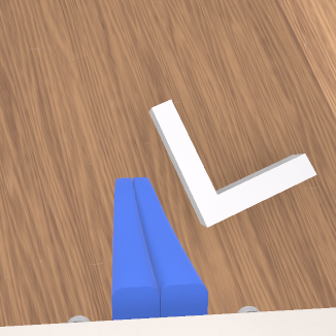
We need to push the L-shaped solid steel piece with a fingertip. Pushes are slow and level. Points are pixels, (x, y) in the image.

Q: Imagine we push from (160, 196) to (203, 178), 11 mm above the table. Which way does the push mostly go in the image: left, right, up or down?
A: right

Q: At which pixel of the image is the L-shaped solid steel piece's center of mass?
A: (219, 171)

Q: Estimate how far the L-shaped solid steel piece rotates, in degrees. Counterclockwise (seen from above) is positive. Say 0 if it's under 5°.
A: 0
